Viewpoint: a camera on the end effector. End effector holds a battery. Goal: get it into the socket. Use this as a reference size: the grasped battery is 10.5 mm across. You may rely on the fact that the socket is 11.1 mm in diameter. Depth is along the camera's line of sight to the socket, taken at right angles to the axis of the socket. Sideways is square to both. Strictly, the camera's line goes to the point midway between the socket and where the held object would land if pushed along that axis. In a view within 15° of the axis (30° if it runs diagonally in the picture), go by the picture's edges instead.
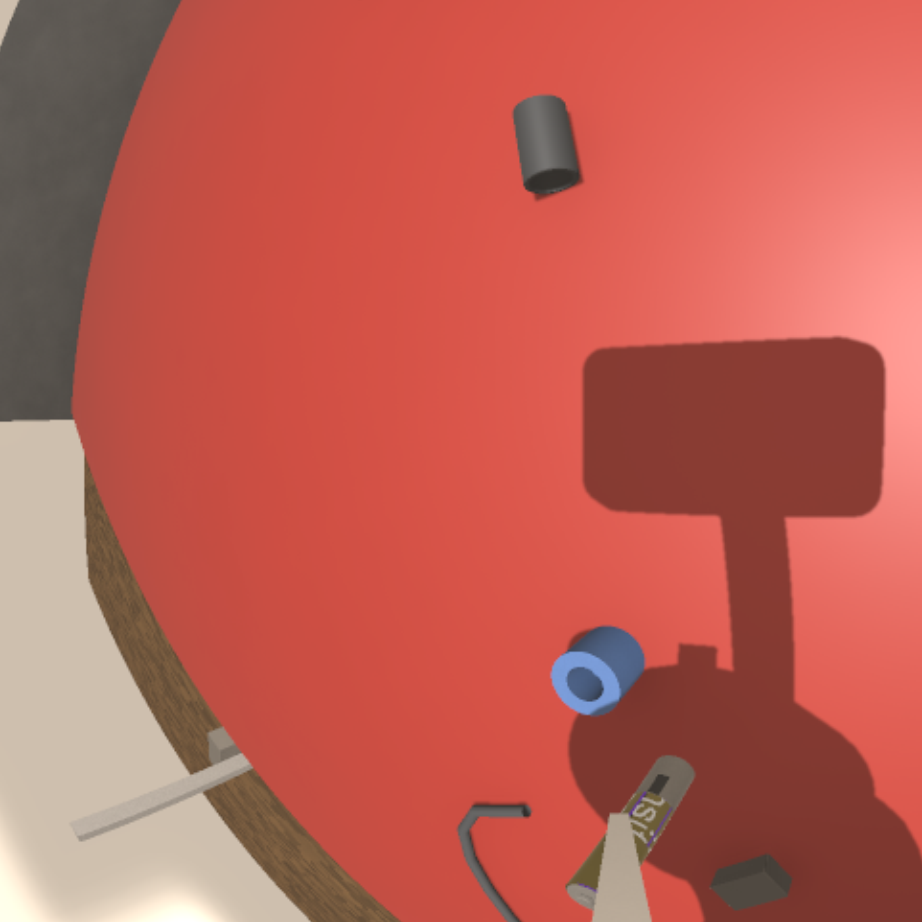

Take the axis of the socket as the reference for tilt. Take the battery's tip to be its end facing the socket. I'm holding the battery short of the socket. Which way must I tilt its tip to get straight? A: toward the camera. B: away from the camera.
B
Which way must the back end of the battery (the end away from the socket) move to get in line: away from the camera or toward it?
Toward it
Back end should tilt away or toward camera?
toward
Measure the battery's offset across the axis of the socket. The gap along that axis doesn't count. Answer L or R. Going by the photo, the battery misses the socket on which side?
R
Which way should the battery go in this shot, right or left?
It should go left.
